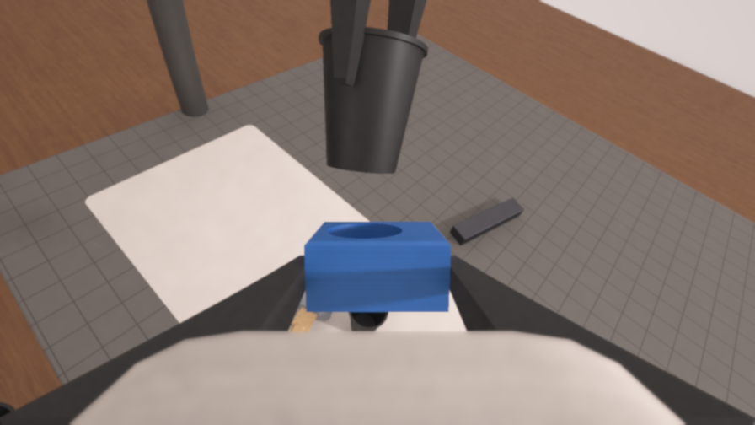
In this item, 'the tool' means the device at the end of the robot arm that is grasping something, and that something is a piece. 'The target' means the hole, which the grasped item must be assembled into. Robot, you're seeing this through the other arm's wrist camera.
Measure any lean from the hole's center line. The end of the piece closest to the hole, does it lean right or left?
It leans left.

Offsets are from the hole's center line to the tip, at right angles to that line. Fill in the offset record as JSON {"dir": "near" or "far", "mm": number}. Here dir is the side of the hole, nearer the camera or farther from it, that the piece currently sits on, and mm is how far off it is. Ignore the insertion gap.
{"dir": "far", "mm": 5.3}

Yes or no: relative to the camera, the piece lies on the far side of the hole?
Yes

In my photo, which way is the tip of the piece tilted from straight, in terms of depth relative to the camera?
Away from the camera

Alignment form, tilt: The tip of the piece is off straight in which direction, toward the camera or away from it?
The tip is off straight by 4.4° away from the camera.

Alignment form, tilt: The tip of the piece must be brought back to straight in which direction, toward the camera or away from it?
The tip must be brought back 4.4° toward the camera.

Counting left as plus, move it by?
-1.5 mm
